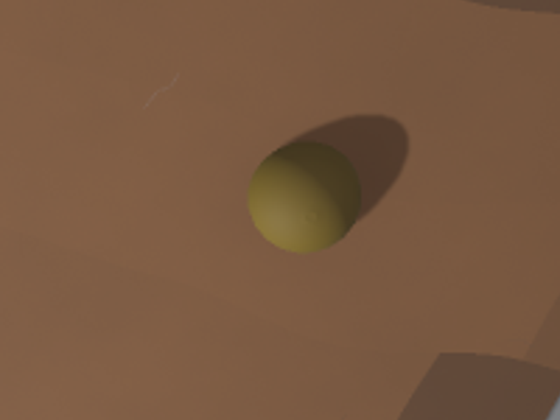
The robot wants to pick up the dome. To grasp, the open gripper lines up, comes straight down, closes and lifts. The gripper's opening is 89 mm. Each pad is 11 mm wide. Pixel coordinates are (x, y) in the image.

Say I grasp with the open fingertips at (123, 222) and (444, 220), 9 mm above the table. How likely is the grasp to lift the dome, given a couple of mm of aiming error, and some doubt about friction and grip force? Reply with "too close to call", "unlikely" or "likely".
too close to call
